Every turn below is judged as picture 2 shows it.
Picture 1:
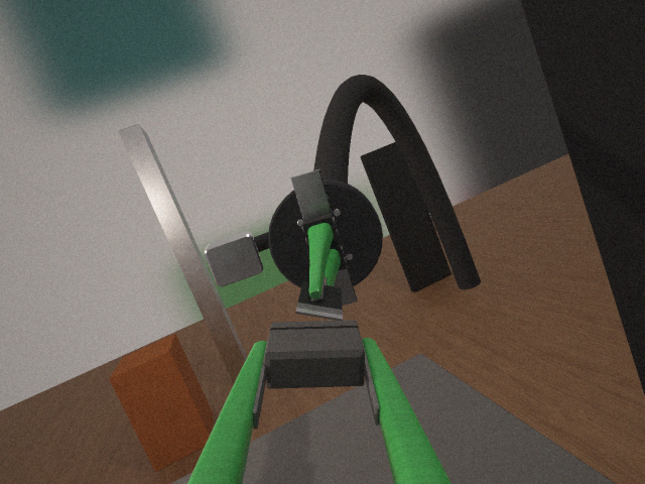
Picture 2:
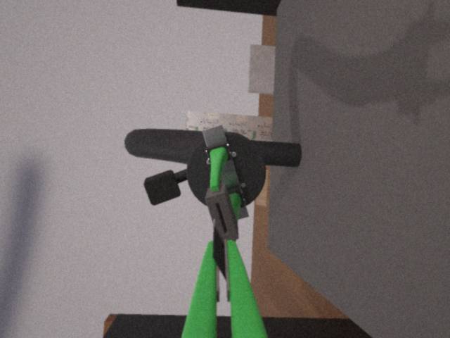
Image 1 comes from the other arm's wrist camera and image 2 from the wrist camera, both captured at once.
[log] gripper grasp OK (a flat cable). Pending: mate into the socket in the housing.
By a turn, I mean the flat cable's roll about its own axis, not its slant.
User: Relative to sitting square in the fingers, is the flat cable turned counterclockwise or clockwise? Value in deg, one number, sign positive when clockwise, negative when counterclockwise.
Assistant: -26
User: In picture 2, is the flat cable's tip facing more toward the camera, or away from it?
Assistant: Away
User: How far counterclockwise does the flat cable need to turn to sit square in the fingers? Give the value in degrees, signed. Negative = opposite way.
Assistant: -26
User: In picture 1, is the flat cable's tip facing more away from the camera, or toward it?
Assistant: Toward
